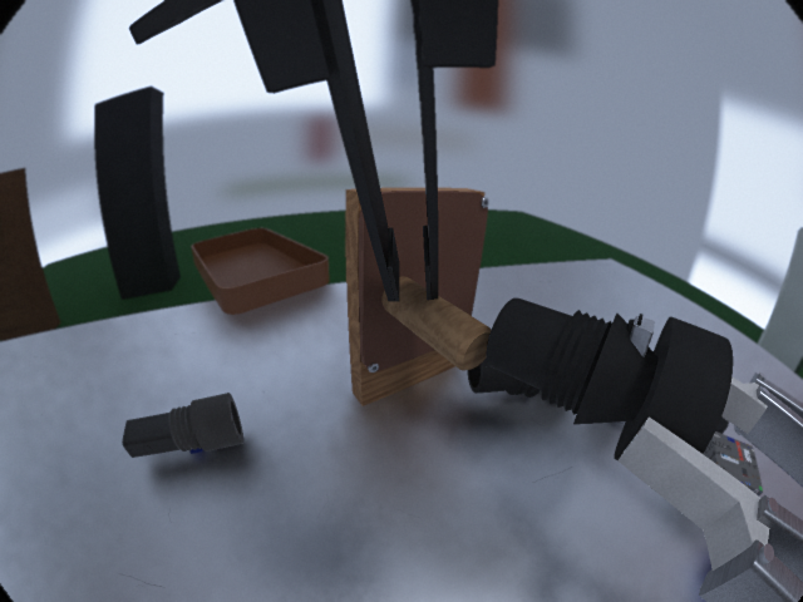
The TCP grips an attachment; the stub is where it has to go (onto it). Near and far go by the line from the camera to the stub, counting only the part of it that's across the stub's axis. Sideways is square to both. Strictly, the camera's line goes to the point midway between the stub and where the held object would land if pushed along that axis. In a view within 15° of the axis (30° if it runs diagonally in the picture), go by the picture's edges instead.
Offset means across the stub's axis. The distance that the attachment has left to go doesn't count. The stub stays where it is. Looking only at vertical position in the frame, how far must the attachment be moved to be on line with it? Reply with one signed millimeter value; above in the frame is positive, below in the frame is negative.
-11.8 mm

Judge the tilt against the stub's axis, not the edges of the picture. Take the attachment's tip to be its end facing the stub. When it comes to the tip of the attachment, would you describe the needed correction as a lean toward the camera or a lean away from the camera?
Away

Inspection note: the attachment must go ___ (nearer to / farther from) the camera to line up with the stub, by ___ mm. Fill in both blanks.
Nearer to, 3.2 mm

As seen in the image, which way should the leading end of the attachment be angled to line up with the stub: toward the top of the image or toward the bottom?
top

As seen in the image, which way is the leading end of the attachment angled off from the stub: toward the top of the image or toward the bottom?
bottom
